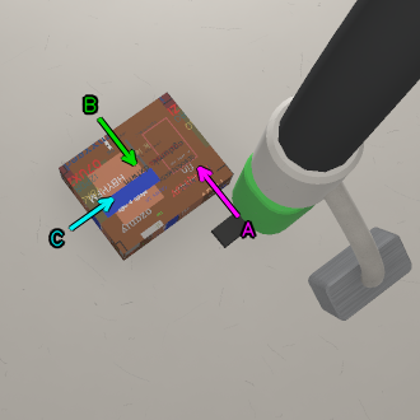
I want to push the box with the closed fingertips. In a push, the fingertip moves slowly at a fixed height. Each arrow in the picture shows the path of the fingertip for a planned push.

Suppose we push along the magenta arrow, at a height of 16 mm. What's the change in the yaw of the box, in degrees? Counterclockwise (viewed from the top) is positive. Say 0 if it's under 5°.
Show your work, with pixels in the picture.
The push goes from (237, 215) to (199, 168).
In the picture, it goes mostly up.
The center of mass is at (145, 176).
The push's line passes right of the center of mass.
Pushing up, right of the center of mass, turns it counterclockwise.
Answer: 16
